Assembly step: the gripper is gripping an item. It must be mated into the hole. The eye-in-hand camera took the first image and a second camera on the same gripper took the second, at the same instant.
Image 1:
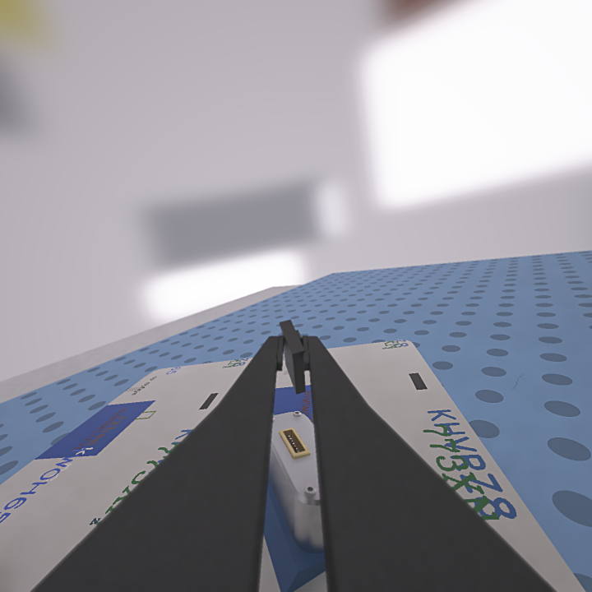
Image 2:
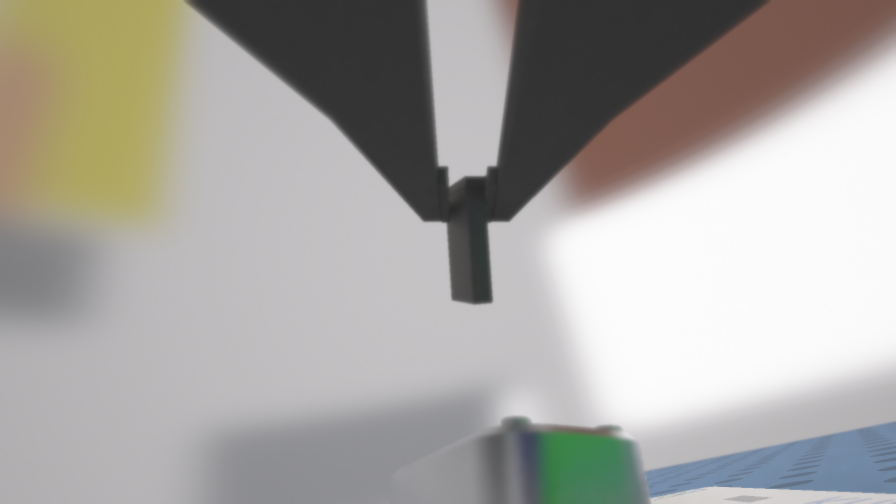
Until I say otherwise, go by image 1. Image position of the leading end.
(295, 377)
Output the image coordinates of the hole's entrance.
(293, 440)
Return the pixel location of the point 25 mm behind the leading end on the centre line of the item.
(291, 338)
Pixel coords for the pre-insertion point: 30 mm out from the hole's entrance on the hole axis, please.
(293, 379)
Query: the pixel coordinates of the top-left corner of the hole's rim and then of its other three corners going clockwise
(282, 431), (291, 429), (305, 450), (295, 453)
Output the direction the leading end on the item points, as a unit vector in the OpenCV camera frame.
[0.06, 0.80, 0.60]
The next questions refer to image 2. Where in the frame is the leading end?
(470, 301)
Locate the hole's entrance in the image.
(469, 452)
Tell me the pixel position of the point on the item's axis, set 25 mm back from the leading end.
(463, 191)
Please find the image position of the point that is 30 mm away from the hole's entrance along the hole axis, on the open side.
(467, 310)
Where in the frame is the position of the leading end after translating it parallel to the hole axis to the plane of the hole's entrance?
(473, 450)
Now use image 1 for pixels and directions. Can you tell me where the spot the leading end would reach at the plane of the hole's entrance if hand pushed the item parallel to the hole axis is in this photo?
(295, 442)
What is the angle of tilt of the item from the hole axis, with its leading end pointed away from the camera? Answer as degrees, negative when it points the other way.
+30.2
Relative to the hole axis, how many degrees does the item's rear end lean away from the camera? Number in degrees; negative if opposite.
-30.2
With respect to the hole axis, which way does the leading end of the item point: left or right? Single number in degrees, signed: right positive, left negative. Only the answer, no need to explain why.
+3.6
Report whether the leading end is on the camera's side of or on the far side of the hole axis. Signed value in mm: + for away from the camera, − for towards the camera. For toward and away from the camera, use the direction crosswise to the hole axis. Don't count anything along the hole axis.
-2
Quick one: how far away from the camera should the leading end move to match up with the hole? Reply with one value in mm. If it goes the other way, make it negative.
+2
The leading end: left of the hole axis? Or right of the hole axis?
Right
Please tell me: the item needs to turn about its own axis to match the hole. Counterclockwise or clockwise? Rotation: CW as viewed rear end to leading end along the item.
Counterclockwise
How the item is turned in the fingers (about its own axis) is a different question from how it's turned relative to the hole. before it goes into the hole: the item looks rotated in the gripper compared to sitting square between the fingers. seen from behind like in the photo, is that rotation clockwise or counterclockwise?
counterclockwise
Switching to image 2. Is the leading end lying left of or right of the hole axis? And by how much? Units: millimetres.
Right, 1 mm
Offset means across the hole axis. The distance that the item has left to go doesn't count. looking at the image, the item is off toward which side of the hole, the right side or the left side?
the right side
